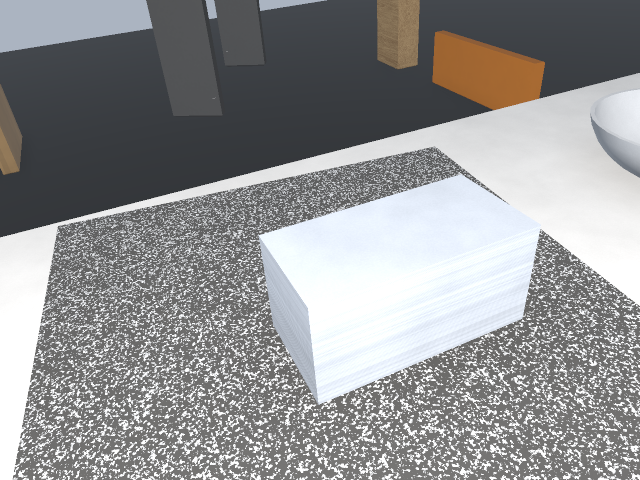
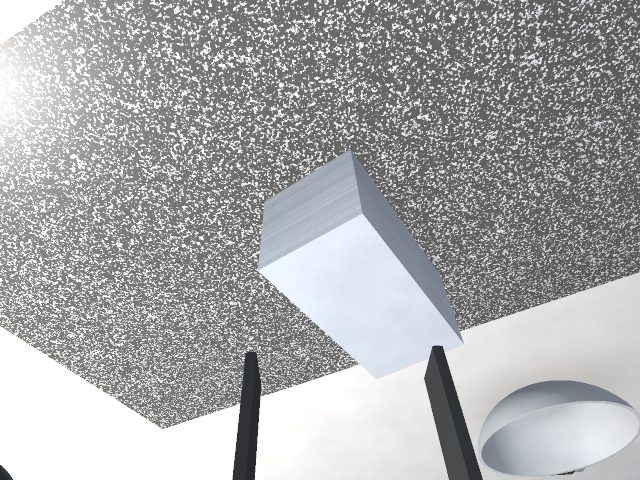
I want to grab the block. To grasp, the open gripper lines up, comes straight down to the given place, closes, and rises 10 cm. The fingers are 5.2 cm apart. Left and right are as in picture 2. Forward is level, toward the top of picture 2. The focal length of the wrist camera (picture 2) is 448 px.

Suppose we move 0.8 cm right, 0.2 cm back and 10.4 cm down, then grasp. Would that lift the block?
No.
